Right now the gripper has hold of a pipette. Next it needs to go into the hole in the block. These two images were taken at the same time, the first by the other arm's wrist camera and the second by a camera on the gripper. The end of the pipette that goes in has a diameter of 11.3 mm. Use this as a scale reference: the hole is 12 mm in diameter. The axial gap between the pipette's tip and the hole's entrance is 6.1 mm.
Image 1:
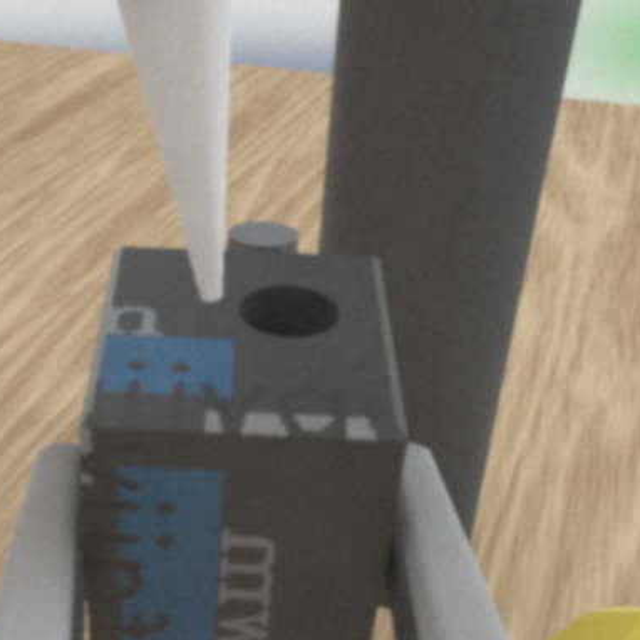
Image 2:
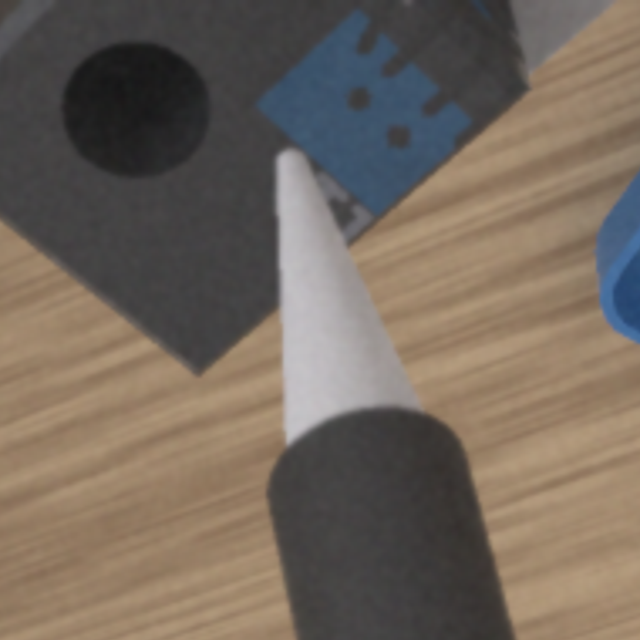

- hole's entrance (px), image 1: [288, 310]
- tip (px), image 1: [211, 296]
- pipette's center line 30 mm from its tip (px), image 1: [177, 16]
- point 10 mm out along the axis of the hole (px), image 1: [295, 233]
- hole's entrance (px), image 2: [136, 111]
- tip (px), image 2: [291, 161]
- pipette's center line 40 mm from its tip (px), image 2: [380, 536]
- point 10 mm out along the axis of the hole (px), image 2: [140, 182]
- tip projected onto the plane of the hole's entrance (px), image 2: [285, 118]
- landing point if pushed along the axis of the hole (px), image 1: [209, 343]

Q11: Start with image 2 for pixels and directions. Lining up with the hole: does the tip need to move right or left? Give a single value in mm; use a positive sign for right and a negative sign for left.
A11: -12

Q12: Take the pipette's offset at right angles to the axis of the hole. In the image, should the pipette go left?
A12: Yes

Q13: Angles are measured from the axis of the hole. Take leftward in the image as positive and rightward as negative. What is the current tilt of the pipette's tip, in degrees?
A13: 5°

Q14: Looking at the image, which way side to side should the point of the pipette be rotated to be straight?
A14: Right

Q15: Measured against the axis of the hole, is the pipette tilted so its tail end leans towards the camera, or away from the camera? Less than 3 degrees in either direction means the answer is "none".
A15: away

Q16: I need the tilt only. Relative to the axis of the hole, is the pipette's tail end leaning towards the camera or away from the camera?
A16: away

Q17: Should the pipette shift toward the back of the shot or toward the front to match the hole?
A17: Toward the front

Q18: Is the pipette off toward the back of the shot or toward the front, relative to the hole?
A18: Toward the back

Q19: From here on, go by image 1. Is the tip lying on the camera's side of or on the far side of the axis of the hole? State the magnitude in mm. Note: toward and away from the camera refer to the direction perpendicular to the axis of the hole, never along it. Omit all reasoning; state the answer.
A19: camera's side, 8 mm
